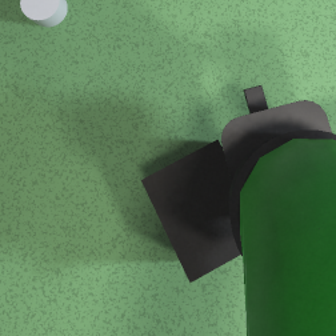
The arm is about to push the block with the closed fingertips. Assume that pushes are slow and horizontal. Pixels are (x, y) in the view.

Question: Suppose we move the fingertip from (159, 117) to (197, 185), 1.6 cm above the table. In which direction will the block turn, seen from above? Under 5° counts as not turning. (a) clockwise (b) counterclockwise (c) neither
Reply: c
